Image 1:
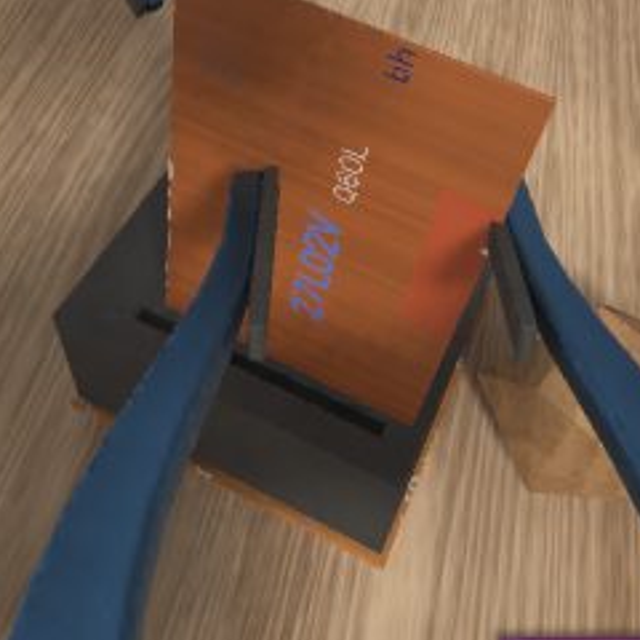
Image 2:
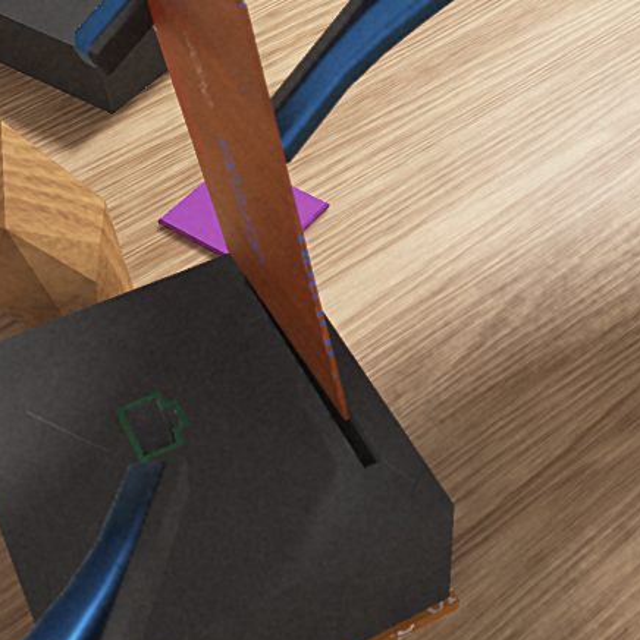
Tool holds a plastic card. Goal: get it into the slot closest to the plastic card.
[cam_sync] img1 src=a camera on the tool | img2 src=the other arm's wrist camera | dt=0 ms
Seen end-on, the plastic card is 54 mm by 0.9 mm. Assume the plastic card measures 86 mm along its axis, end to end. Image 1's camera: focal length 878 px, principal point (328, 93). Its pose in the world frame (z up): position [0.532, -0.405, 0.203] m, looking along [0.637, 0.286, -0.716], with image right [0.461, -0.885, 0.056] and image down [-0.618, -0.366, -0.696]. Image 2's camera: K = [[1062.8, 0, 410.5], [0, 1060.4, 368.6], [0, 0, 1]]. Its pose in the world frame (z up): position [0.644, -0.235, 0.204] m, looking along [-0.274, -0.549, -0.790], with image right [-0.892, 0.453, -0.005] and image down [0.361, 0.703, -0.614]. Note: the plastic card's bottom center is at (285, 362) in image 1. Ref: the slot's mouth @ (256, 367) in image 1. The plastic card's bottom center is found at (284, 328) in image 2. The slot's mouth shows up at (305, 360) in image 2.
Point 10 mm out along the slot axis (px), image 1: (256, 343)
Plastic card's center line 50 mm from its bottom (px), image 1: (320, 199)
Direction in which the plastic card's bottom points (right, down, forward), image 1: [-0.14, 0.72, 0.68]
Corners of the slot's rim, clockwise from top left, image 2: (242, 273), (254, 269), (377, 459), (364, 466)
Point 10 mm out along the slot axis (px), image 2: (300, 328)
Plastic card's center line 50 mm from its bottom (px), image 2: (224, 127)
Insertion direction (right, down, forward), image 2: [0.01, 0.61, 0.79]
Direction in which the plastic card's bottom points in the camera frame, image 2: [0.10, 0.62, 0.78]
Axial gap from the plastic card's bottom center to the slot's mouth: 4.8 mm
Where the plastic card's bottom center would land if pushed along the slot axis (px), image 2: (286, 343)
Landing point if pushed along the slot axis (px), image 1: (285, 373)
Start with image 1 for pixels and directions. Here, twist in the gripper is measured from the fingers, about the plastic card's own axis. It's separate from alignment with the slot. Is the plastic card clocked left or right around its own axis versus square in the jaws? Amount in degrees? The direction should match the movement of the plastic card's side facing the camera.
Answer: Left, 24°
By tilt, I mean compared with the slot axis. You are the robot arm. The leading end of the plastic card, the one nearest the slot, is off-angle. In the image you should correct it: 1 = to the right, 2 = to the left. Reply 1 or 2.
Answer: 1
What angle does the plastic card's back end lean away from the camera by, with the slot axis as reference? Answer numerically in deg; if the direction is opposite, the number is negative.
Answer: 2
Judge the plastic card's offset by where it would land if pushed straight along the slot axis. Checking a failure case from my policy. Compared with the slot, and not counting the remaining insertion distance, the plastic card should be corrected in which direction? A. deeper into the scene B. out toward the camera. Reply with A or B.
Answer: A
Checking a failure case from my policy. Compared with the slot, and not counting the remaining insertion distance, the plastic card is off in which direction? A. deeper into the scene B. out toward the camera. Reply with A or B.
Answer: B
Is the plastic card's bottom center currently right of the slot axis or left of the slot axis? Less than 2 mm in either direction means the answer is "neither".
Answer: Right
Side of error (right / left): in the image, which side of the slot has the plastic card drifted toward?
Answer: Right
